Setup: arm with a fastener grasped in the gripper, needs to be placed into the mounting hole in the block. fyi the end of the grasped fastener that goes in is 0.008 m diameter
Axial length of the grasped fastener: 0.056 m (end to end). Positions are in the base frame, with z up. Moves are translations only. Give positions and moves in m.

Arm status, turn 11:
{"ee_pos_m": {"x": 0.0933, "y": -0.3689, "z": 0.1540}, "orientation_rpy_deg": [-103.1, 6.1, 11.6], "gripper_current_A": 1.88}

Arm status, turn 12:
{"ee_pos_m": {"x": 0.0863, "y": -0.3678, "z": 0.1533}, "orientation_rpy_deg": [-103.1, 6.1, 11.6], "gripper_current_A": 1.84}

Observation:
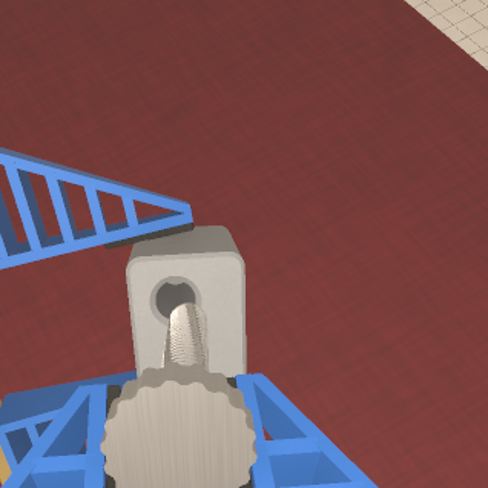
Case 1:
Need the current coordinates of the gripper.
{"x": 0.0863, "y": -0.3678, "z": 0.1533}
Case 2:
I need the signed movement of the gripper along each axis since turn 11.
{"x": -0.0070, "y": 0.0011, "z": -0.0007}
